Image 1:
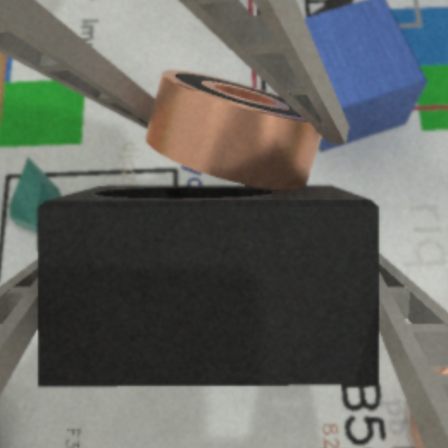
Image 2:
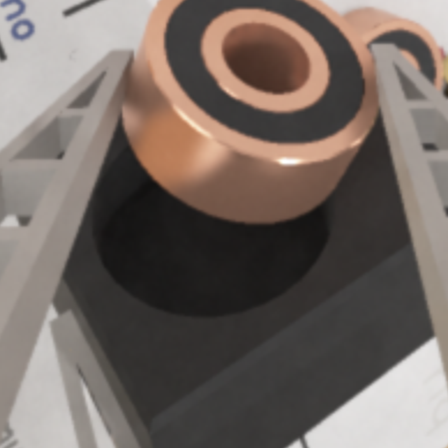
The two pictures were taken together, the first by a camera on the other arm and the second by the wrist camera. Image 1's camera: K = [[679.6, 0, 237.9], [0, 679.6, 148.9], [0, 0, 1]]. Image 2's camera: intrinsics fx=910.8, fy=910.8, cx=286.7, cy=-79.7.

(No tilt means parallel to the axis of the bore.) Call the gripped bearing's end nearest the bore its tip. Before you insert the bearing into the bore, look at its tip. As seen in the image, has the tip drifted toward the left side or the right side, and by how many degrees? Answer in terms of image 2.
The left side, 20 degrees
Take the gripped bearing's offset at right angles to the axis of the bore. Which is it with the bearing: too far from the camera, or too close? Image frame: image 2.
Too far from the camera, 10 mm.
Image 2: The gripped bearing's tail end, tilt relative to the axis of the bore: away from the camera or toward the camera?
toward
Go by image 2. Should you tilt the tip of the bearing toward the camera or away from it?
toward
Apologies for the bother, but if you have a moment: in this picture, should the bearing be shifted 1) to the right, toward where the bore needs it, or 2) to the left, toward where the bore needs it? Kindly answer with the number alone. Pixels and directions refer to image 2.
2
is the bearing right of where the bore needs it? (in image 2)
yes
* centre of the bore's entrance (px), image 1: [184, 192]
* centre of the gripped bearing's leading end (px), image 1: [226, 158]
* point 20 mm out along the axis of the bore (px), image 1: [184, 101]
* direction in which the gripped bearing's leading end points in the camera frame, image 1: [-0.28, 0.94, 0.20]
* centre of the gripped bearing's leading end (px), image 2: [237, 118]
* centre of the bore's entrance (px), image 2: [213, 202]
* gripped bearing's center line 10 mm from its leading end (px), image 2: [255, 80]
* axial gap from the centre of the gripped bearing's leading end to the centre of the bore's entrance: 7 mm
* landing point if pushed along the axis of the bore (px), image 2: [239, 147]
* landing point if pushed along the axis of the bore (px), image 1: [226, 190]
